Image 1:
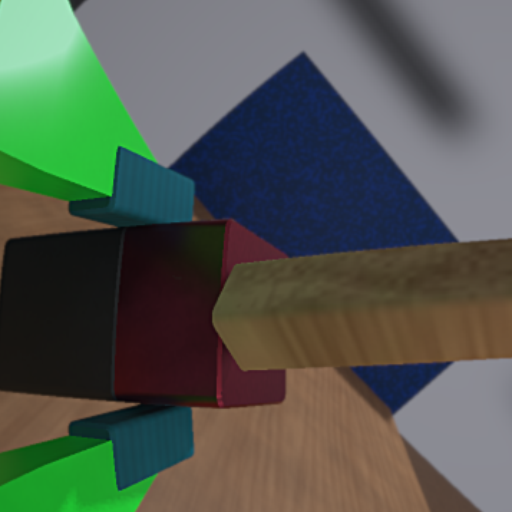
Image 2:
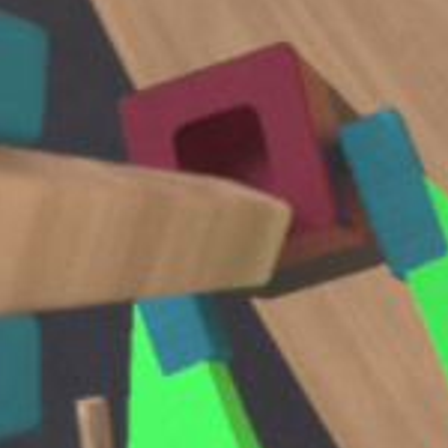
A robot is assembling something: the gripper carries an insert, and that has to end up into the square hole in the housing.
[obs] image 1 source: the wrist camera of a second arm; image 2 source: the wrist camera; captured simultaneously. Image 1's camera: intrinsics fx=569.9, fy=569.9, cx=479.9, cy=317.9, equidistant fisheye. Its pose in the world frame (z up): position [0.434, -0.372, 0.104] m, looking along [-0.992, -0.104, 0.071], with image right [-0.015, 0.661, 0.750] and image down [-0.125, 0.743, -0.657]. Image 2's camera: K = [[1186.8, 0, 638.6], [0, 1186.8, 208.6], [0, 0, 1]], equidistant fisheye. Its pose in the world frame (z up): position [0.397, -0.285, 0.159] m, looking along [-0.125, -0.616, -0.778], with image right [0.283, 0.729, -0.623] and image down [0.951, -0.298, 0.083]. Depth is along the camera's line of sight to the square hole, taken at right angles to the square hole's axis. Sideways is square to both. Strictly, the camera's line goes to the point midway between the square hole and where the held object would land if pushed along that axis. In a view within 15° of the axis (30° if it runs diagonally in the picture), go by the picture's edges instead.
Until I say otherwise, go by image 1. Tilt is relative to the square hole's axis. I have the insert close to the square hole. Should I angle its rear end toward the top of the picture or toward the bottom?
Bottom
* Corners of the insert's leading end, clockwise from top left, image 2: [218, 176], [294, 206], [265, 289], [190, 257]
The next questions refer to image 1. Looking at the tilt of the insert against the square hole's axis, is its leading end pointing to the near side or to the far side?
Far side
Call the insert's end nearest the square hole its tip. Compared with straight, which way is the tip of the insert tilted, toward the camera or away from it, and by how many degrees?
Away from the camera, 5°
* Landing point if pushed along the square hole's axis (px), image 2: [245, 233]
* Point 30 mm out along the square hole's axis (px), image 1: [482, 320]
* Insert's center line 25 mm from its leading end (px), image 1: [445, 302]
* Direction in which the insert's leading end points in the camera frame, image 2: [0.00, 0.03, 1.00]
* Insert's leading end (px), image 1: [240, 317]
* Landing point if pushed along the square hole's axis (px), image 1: [230, 317]
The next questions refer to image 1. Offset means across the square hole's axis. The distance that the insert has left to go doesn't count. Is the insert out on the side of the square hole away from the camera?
No
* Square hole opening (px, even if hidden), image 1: [259, 320]
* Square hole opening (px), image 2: [222, 159]
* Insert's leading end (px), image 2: [241, 232]
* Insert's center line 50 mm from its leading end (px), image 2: [20, 227]
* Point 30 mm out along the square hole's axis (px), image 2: [118, 101]
